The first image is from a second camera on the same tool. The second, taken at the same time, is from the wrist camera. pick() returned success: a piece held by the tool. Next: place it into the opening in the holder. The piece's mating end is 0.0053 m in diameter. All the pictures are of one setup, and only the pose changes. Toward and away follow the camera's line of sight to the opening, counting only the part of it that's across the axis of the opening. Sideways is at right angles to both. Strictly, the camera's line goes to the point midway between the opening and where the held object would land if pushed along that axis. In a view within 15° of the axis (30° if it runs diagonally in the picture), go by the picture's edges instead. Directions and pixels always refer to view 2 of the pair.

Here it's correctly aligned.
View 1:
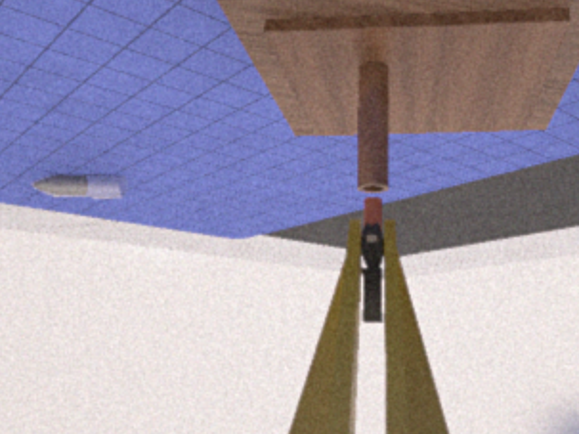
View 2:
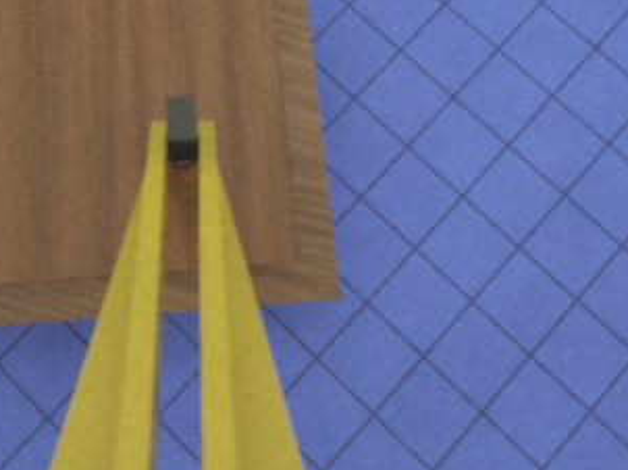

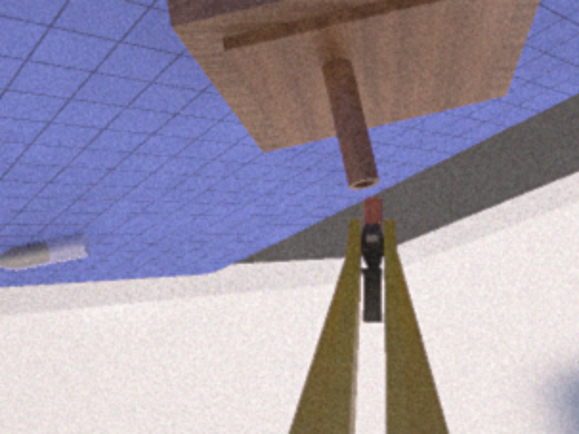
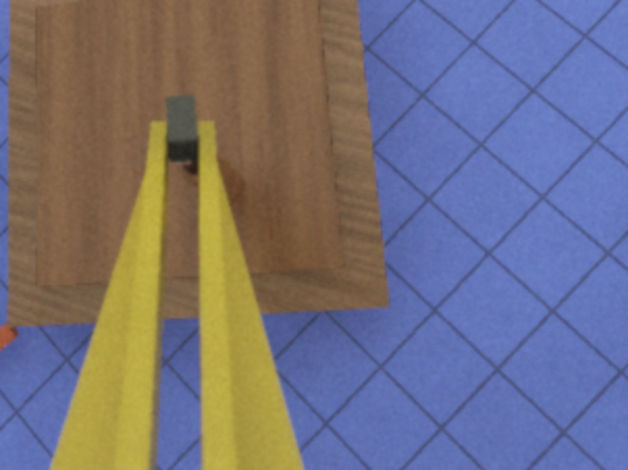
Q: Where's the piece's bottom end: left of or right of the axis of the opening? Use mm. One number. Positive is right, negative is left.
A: -2
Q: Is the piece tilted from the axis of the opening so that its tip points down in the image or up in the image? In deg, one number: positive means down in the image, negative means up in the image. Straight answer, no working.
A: +0.1
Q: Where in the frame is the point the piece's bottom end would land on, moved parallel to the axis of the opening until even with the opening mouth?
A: (188, 156)

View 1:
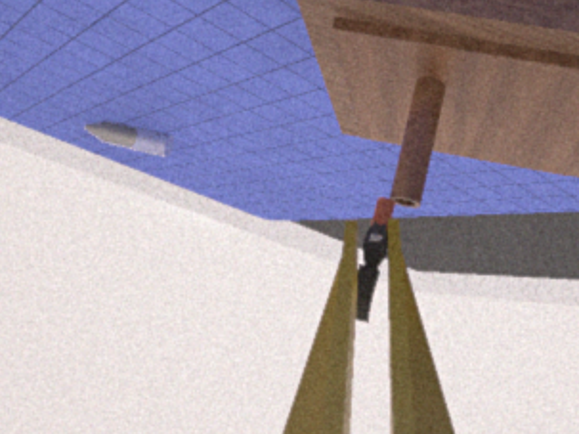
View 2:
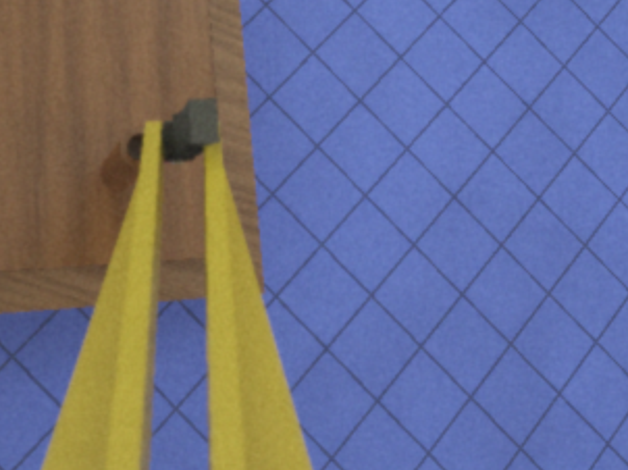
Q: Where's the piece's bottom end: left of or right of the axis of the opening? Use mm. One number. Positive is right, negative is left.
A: +5
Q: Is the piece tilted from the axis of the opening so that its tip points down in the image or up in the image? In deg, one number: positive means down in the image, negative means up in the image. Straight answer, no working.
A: -0.3
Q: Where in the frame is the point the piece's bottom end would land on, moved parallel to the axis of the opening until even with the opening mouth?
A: (165, 152)

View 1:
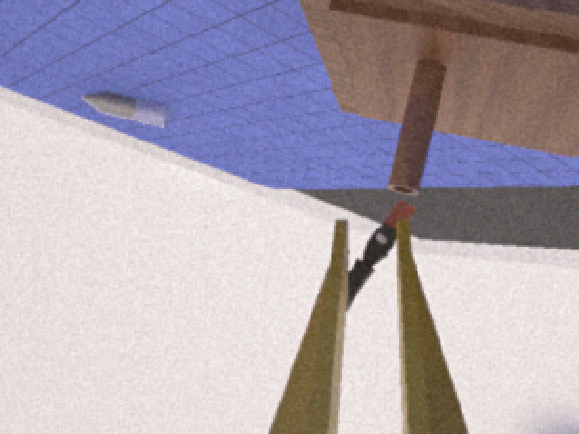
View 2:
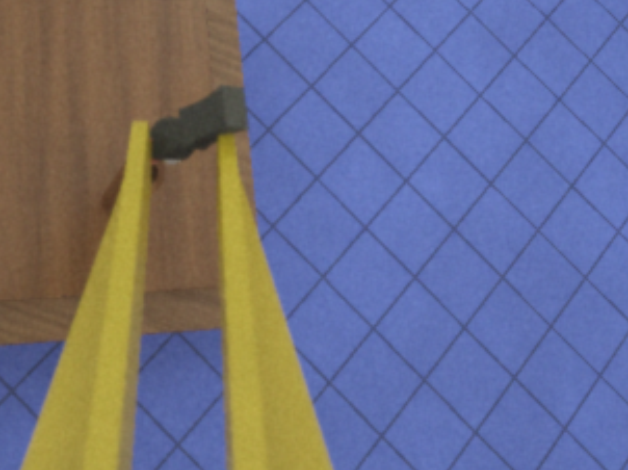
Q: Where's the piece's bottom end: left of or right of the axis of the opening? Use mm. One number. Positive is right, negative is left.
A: -2
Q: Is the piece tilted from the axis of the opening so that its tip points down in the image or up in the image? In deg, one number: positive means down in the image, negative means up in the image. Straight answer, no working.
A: +4.8
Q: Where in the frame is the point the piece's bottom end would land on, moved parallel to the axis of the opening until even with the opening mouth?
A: (135, 160)

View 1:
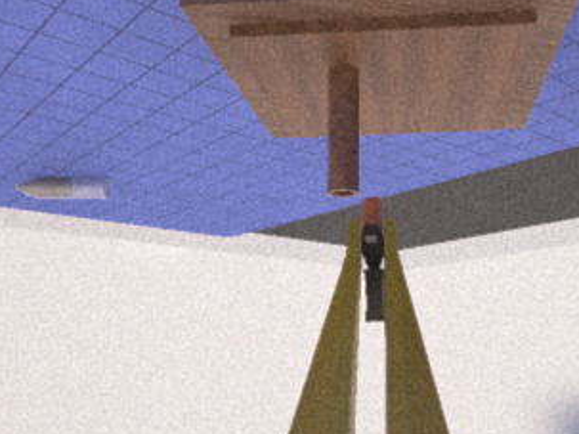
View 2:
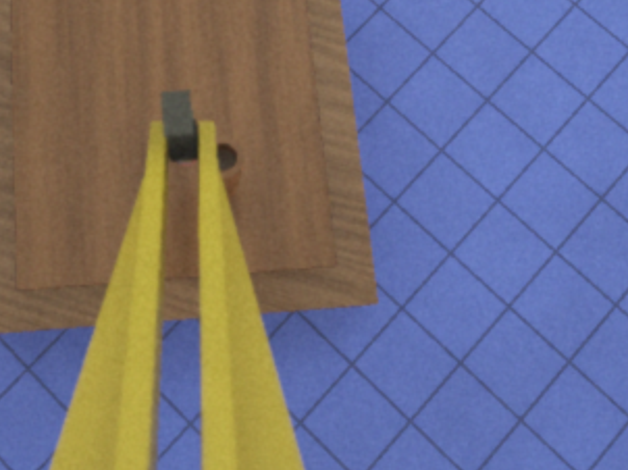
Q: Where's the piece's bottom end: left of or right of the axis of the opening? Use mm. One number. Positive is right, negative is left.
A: -8
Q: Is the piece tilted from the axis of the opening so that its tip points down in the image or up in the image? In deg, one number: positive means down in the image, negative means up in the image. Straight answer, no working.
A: +1.4
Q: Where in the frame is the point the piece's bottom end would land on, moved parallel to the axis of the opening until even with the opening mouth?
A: (186, 156)

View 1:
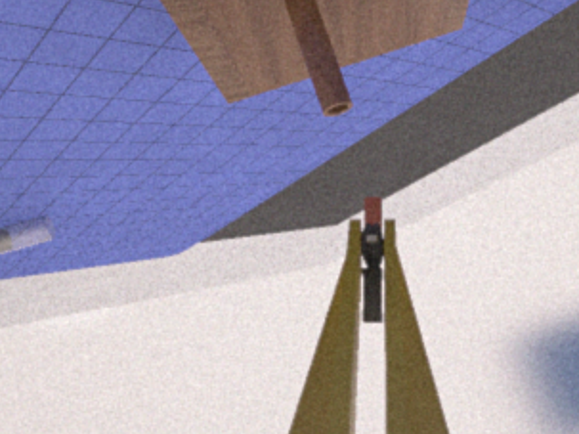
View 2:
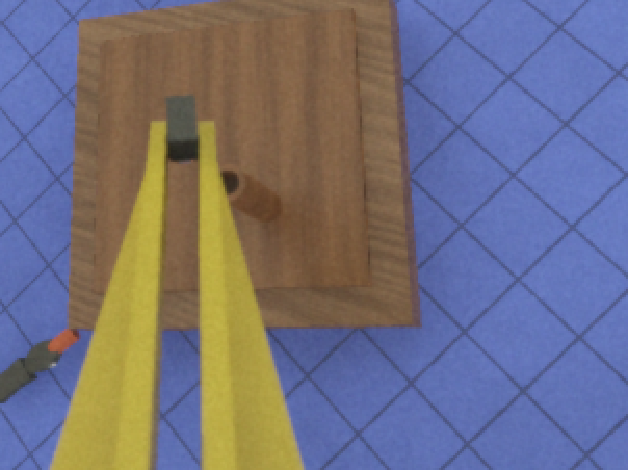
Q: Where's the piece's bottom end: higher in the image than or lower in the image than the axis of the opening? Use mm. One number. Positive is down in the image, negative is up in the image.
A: -1
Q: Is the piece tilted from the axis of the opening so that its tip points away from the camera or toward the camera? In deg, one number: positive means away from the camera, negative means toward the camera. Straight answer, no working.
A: +17.3
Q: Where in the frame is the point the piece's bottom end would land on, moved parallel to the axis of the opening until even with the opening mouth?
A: (222, 177)
